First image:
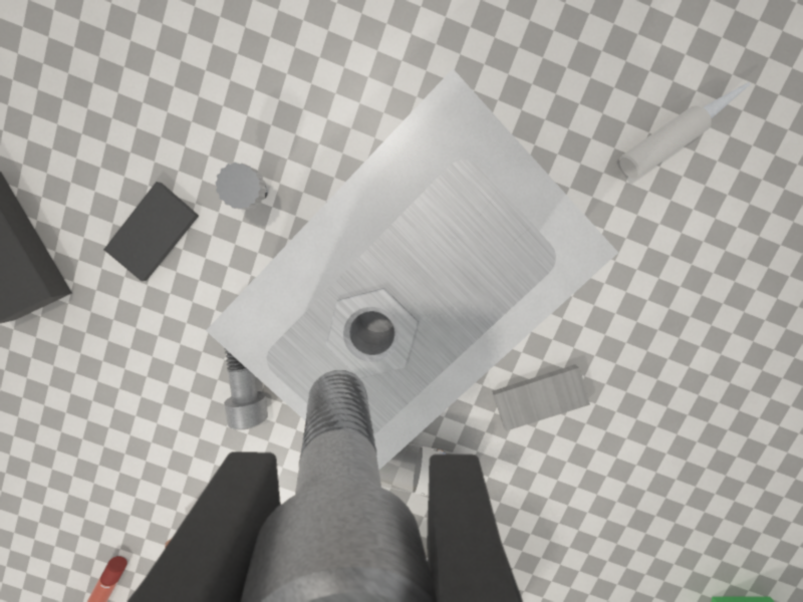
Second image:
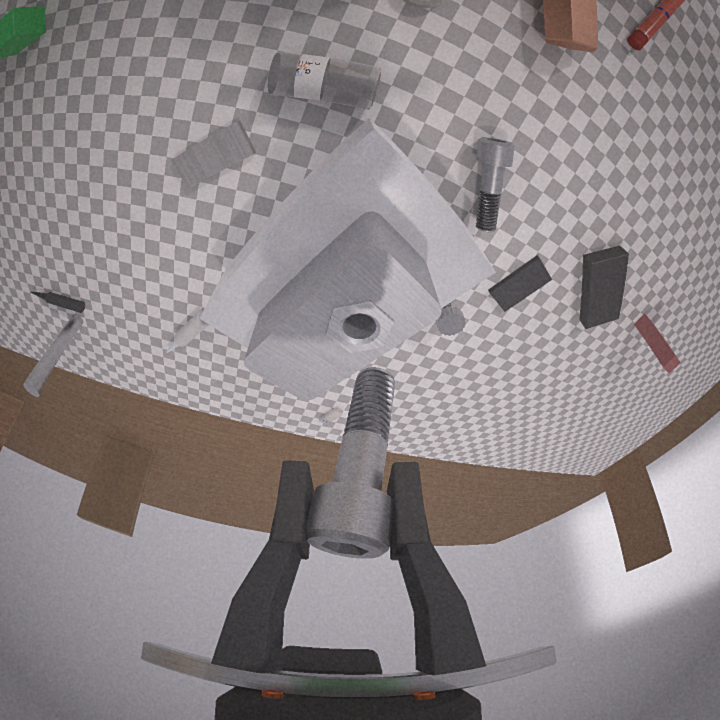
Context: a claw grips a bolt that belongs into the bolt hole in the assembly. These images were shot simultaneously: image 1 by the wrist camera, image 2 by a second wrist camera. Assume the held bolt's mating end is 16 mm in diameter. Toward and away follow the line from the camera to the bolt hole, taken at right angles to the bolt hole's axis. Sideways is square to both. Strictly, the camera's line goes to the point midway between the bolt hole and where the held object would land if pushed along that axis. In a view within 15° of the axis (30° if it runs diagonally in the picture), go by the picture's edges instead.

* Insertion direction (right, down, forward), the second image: [0.00, -0.74, 0.67]
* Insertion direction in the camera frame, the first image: [0.01, -0.17, 0.98]
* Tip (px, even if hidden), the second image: (375, 380)
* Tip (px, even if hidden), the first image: (338, 395)
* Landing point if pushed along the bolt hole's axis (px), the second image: (372, 318)
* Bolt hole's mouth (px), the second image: (359, 329)
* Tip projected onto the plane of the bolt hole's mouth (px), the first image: (355, 353)
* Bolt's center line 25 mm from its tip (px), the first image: (338, 449)
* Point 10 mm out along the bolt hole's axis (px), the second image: (359, 343)
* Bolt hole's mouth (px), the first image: (371, 334)
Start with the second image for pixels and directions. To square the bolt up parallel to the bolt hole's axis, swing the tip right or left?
Left
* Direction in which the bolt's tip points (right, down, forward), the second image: [0.17, -0.69, 0.71]
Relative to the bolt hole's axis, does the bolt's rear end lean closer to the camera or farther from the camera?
Closer
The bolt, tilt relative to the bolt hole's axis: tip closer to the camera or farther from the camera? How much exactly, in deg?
4.1 deg farther
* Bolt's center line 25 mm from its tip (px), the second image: (366, 431)
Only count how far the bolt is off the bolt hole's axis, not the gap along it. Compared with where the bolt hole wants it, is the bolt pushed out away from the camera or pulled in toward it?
Pulled in
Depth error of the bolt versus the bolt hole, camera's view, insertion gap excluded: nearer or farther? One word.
nearer
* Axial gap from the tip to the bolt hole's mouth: 38.3 mm
